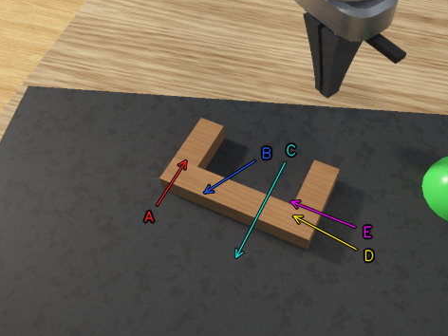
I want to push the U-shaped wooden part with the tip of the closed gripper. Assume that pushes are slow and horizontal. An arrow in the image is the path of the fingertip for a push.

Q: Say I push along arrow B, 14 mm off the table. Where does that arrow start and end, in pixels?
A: From (255, 160) to (204, 192)

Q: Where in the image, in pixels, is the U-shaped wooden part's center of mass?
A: (246, 187)

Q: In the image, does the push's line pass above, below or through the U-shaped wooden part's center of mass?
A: Above it

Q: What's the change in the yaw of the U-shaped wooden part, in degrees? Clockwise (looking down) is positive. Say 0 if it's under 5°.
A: -12
